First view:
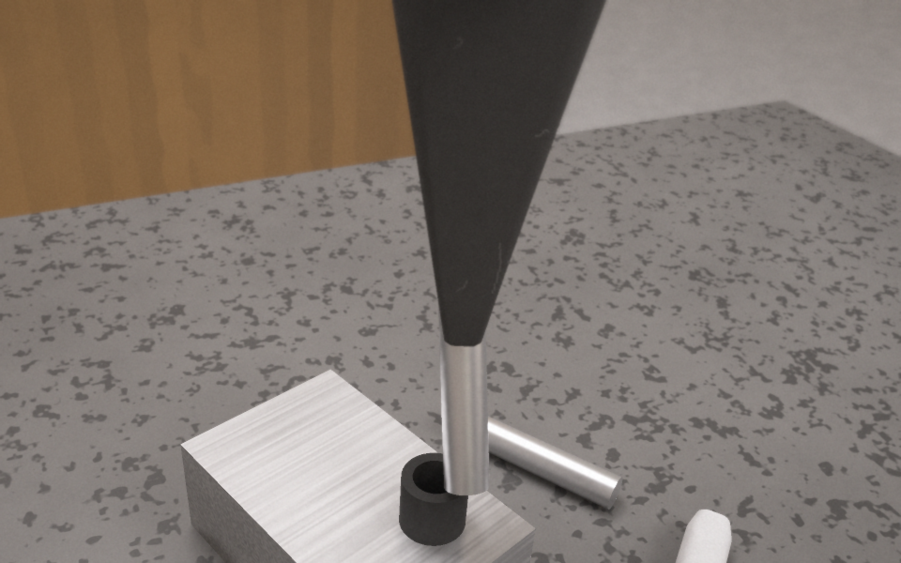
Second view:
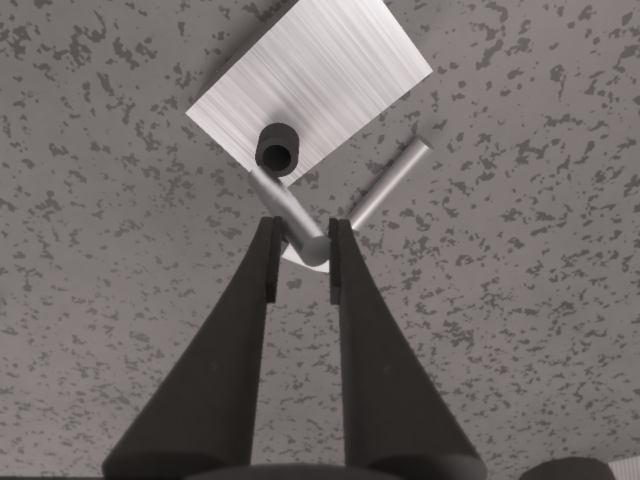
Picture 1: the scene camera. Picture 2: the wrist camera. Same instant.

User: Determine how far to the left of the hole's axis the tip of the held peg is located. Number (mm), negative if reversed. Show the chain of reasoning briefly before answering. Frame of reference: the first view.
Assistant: Leading end at (466,486), hole at (435,477)
Gap along the axis ≈ 3.2 mm
Pushed straight in, it lands at (465,496)
Its miss has a component of 31.8 px to the right
Scale that way ≈ 4.51 px/mm
Offset = 31.8 / 4.51 = 7.1 mm
Answer: -7.1
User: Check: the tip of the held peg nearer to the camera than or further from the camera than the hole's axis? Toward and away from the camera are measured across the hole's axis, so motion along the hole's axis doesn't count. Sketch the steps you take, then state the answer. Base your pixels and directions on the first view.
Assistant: The first view: leading end at (466,486), hole at (435,477)
The second view: leading end at (260,178), hole at (276,158)
Let g be the gap along the axis, d the offset away from the first view's camera, and s the offset to the right in the first view
s ≈ 7.0 mm
In the first view it looks -1.4 mm out along the axis: 0.71 g + 0.71 d - 0.02 s = -1.4
In the second view it looks -4.6 mm across the axis (right is positive): 1.0 d + 0.07 s = -4.6
Solving: g = 3.3 mm, d = -5.1 mm
Answer: Nearer
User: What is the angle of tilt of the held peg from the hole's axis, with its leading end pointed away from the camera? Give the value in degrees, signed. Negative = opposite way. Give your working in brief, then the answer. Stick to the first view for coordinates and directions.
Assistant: If it were straight, the held peg would be seen about 45° from end-on
It's seen about 67° from end-on
Its rear end leans 67 - 45 = 22° further from the camera, so its leading end points nearer to the camera
Answer: -22
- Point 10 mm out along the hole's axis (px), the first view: (438,443)
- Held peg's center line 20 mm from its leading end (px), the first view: (464,397)
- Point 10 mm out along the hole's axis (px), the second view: (274,171)
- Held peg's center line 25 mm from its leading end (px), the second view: (283,208)
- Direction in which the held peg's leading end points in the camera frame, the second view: [-0.40, -0.47, 0.78]
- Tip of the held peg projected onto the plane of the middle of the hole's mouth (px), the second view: (261,174)
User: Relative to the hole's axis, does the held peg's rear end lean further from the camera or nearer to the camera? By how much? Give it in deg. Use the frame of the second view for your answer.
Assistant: 9° nearer
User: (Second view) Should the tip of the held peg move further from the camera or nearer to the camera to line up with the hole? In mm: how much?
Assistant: 7.5 mm nearer
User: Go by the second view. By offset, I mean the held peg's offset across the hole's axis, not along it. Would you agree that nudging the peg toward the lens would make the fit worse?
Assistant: No
